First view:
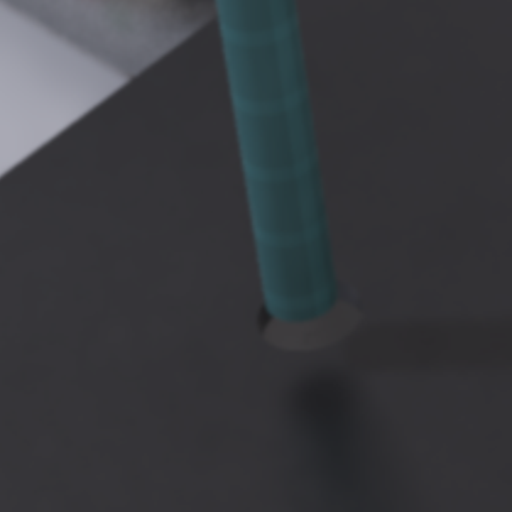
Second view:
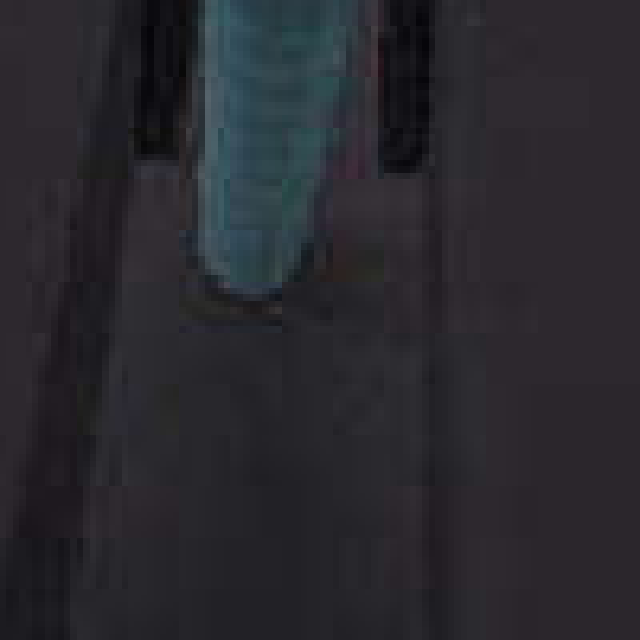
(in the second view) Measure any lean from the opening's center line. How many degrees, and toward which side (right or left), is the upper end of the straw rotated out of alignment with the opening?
1.6° to the right
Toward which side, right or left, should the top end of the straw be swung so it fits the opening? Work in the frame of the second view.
left
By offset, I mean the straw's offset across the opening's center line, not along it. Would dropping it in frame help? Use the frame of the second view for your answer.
No
